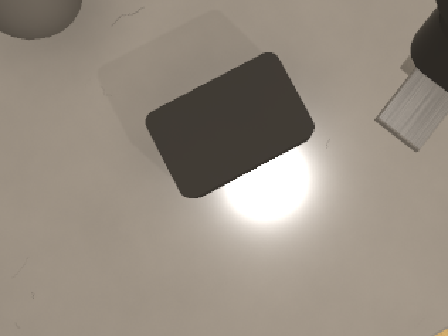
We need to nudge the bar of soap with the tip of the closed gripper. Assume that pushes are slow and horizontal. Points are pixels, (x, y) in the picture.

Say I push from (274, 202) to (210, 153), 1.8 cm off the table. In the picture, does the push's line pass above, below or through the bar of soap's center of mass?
Below it

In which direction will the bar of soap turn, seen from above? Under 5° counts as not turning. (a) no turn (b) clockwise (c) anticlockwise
b
